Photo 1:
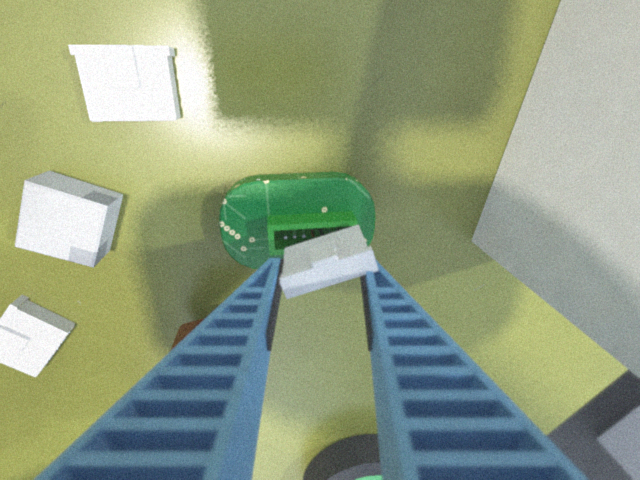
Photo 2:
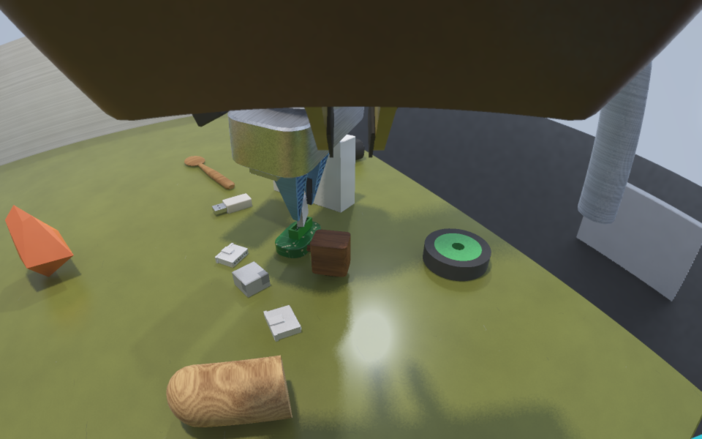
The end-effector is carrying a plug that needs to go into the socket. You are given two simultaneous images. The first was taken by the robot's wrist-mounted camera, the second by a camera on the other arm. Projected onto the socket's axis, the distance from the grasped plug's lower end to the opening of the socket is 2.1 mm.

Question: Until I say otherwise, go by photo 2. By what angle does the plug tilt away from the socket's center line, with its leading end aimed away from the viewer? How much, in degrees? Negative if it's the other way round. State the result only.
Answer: 3
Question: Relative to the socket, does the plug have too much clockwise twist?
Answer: No.
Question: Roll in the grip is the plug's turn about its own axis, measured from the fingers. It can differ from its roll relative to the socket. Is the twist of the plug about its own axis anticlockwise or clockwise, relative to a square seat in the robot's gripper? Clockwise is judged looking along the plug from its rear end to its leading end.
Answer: Anticlockwise
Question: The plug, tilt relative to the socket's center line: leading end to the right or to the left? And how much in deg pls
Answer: 2° right
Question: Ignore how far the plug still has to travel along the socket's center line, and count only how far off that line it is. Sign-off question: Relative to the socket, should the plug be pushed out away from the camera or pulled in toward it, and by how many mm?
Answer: In toward the camera, 1.7 mm
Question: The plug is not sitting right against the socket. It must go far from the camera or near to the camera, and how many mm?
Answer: Near to the camera, by 1.7 mm.
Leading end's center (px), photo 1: (324, 244)
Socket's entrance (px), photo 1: (313, 237)
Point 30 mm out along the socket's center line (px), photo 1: (328, 296)
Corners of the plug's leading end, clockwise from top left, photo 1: (284, 247), (358, 224), (363, 240), (291, 263)
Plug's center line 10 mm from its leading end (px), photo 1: (326, 260)
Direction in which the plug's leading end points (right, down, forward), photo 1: [-0.08, -0.38, 0.92]
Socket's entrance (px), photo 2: (300, 223)
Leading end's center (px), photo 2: (303, 219)
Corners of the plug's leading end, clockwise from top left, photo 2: (302, 212), (308, 213), (303, 227), (297, 226)
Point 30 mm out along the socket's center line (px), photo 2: (298, 189)
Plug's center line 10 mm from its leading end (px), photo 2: (301, 209)
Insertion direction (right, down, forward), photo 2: [-0.01, 0.87, 0.50]
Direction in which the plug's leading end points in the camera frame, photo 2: [0.01, 0.83, 0.55]
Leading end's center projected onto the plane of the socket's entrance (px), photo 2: (303, 222)
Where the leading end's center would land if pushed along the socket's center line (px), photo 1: (323, 240)
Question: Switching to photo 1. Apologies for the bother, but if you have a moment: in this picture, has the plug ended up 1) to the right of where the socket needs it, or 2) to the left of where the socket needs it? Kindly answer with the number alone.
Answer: 1
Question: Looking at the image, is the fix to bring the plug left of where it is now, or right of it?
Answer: The fix is to bring it left.
